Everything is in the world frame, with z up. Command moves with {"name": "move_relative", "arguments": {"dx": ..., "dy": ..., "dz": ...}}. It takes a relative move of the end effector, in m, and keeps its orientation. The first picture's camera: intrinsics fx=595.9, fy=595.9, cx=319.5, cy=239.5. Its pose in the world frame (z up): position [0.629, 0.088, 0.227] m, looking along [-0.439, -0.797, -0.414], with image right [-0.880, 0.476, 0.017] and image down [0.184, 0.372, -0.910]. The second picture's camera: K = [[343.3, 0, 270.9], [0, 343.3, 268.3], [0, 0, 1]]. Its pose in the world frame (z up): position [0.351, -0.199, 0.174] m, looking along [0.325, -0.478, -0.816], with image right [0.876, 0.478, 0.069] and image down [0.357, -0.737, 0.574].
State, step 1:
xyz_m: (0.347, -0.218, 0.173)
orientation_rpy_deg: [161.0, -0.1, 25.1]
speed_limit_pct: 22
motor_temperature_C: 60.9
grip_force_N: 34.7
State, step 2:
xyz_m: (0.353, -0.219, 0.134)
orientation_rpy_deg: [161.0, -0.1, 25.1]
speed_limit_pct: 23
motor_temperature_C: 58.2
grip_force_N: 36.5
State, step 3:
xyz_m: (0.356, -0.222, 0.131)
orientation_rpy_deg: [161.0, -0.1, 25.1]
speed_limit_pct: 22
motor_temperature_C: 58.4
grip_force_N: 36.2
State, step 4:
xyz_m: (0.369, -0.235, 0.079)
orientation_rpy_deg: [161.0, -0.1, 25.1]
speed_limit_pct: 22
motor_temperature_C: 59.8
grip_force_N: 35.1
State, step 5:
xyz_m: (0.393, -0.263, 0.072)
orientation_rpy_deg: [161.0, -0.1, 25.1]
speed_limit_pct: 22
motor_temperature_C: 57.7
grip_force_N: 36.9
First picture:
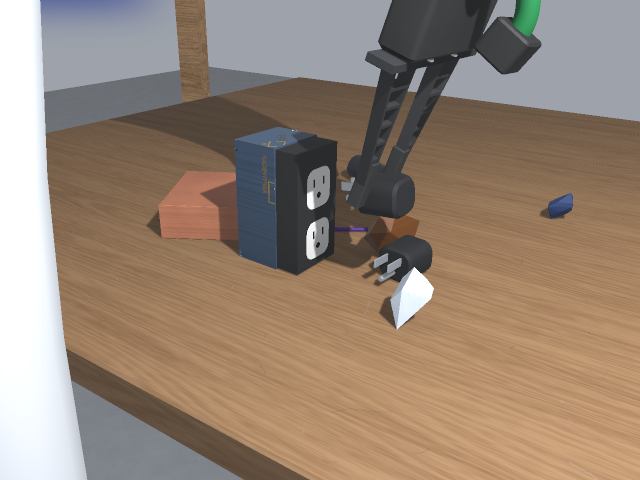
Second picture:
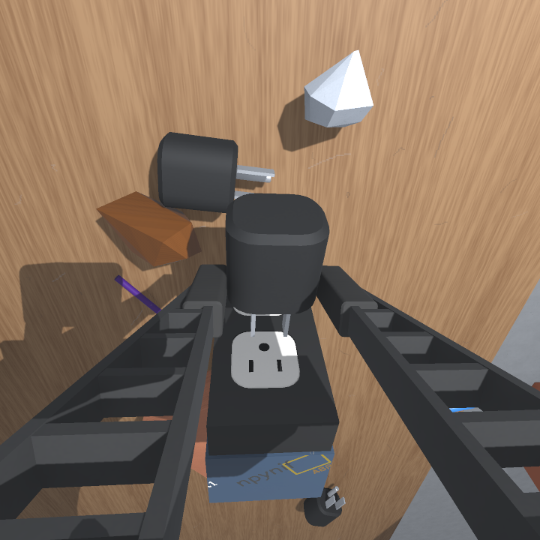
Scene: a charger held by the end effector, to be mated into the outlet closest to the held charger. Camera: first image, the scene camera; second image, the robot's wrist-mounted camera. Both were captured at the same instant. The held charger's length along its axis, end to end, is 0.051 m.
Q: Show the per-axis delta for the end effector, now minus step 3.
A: (0.037, -0.041, -0.059)
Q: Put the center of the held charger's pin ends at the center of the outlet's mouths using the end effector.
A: {"name": "move_relative", "arguments": {"dx": 0.011, "dy": -0.024, "dz": -0.004}}
